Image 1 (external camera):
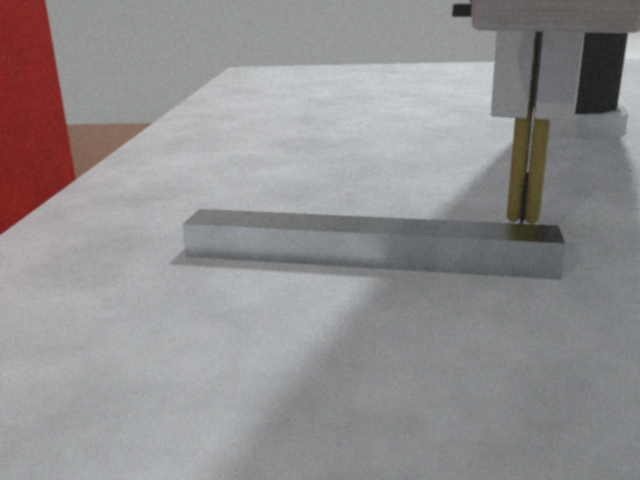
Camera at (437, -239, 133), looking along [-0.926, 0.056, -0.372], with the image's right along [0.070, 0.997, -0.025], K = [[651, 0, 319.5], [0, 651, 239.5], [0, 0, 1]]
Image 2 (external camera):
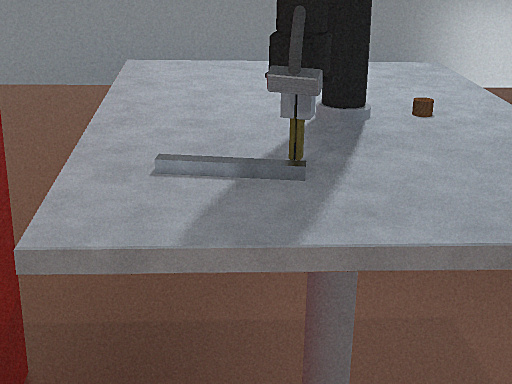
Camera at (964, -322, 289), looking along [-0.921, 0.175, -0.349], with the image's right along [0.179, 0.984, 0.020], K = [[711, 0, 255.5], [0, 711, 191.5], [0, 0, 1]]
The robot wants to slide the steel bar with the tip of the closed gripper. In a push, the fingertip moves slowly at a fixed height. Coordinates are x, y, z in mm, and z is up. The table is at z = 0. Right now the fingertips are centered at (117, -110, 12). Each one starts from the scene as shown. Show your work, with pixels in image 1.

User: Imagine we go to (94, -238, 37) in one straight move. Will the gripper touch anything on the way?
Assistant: Path of the gripper's tip: (523, 217) to (281, 170)
Height above the table: 12 mm to 37 mm
Nothing is in the way.
Answer: No

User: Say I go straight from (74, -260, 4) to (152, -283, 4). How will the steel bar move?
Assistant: Center of mass: (366, 241)
Path: (245, 216) to (192, 274)
Looking along the push, its line passes 77 mm right of the center of mass.
Pushing on the right turns it counterclockwise.
Answer: It slides, and turns counterclockwise by about 30° (seen from above).

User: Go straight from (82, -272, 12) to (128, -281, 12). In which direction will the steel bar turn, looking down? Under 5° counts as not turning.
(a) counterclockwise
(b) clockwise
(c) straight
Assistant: Center of mass: (366, 241)
Path: (223, 210) to (200, 240)
Looking along the push, its line passes 83 mm right of the center of mass.
Pushing on the right turns it counterclockwise.
Answer: a

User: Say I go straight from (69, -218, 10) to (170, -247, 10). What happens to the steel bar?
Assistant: Center of mass: (366, 241)
Path: (316, 201) to (267, 275)
Looking along the push, its line passes 38 mm right of the center of mass.
Pushing on the right turns it counterclockwise.
Answer: It slides, and turns counterclockwise by about 40° (seen from above).

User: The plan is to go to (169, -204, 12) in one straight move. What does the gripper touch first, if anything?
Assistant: Path of the gripper's tip: (523, 217) to (361, 266)
Height above the table: 12 mm to 12 mm
After 25 mm, a finger hits the steel bar at (499, 222).
Answer: The steel bar
